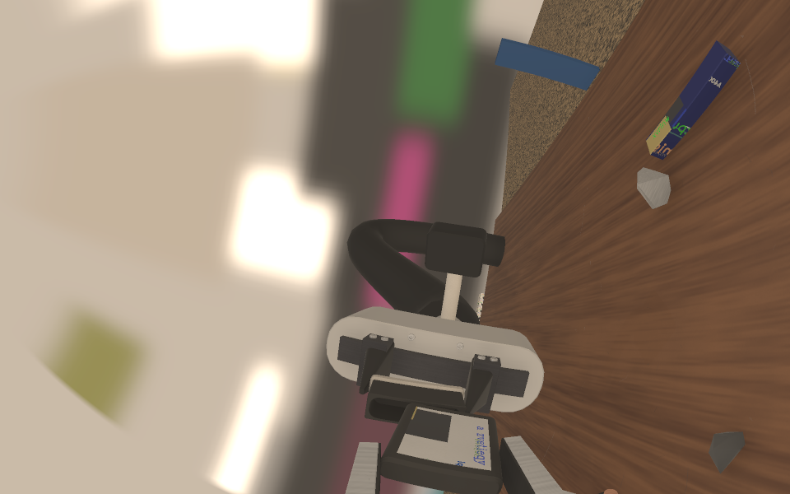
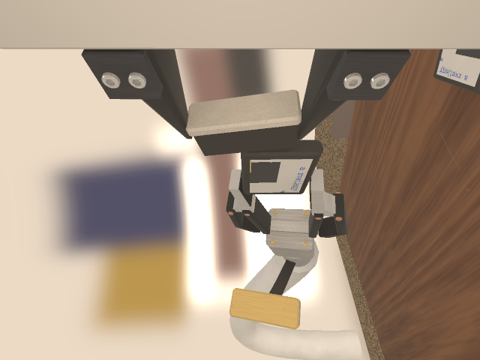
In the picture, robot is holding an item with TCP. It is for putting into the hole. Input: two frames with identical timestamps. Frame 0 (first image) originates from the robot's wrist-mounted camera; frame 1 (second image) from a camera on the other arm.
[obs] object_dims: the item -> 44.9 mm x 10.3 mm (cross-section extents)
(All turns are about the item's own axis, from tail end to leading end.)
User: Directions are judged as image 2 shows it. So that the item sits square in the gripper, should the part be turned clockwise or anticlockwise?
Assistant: Clockwise
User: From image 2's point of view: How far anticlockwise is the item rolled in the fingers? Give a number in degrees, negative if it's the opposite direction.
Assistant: 8.2
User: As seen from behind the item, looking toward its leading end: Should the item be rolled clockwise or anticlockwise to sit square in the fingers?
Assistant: Anticlockwise
